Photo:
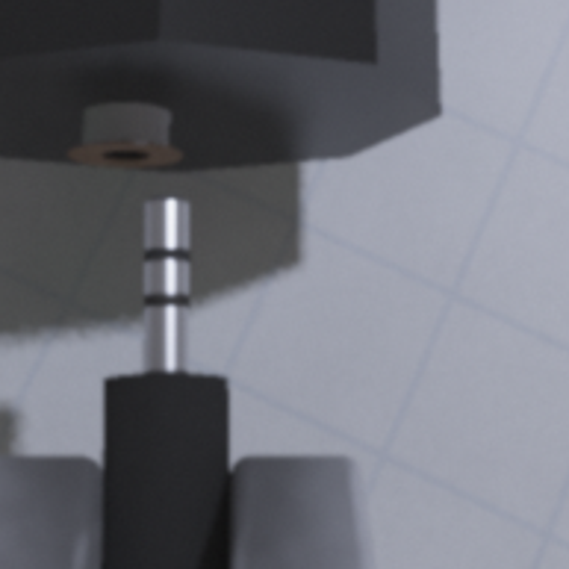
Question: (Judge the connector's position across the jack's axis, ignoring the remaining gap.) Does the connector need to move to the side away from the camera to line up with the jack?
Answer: Yes

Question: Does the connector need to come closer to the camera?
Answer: No.

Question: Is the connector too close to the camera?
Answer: Yes.

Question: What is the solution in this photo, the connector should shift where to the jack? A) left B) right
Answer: A

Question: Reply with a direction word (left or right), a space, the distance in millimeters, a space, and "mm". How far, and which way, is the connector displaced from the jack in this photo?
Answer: right 3.4 mm

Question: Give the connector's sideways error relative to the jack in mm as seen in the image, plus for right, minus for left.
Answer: +3.4 mm
